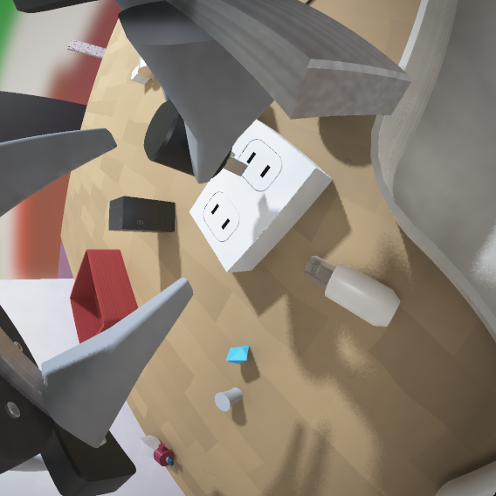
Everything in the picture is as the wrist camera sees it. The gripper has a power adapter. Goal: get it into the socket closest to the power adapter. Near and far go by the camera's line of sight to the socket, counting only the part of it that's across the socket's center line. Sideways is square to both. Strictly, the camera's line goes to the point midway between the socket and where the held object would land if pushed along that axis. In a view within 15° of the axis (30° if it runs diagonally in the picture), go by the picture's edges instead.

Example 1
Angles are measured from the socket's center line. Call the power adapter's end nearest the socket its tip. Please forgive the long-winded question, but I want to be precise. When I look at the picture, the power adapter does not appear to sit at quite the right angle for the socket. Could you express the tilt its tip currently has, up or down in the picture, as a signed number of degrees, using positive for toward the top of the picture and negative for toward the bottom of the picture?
-5°
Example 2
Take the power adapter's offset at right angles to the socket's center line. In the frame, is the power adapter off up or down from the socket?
down
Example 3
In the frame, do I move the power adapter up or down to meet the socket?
up
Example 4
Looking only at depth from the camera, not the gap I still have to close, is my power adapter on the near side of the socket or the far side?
It's on the near side.
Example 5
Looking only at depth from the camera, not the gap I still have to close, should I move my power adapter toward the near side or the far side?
Toward the far side.
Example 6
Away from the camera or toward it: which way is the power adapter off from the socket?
toward
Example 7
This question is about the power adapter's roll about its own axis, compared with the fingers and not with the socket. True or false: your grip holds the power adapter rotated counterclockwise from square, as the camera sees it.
True
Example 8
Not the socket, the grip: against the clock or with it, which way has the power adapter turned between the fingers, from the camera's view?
against
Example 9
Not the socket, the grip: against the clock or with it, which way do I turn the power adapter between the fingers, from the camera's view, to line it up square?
with
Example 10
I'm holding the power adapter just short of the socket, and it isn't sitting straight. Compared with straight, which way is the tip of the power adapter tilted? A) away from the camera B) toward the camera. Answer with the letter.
B
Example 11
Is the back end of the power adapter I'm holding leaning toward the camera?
No.
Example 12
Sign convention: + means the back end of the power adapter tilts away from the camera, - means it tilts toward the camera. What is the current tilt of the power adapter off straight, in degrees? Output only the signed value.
+10
